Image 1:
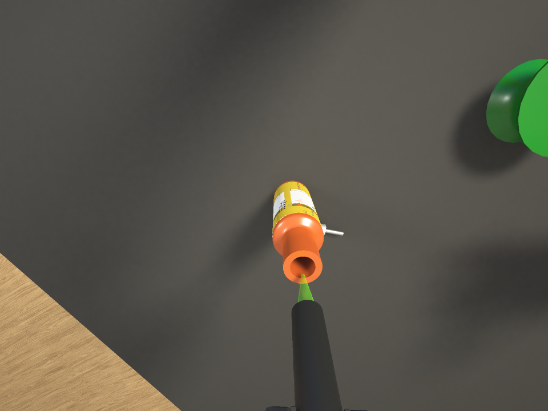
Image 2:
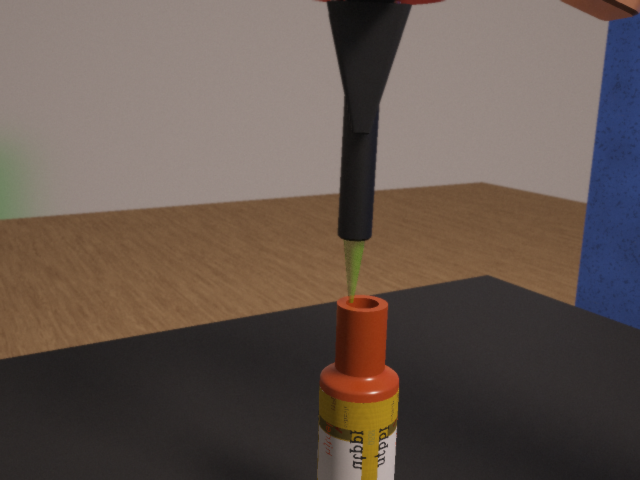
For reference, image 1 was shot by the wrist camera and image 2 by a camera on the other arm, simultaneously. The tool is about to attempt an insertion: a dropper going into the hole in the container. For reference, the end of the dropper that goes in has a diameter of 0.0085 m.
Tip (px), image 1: (302, 275)
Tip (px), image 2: (350, 302)
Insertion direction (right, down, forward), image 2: [-0.02, 0.97, 0.24]
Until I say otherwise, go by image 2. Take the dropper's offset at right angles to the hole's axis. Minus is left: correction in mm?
4.6 mm
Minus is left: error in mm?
-4.6 mm
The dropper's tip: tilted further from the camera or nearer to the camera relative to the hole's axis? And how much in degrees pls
Nearer, 1°
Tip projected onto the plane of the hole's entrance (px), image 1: (302, 275)
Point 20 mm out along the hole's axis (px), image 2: (364, 254)
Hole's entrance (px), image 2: (362, 303)
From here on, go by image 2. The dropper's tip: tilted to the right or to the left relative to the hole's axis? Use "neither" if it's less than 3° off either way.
neither
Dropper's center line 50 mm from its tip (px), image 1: (312, 361)
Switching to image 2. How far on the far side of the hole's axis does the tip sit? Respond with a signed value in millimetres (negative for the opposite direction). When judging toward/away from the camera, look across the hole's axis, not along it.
-0.4
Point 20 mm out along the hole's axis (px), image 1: (306, 293)
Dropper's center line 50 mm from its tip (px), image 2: (357, 175)
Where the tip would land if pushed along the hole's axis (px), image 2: (350, 302)
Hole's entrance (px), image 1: (302, 267)
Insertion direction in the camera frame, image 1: [0.01, -0.38, 0.93]
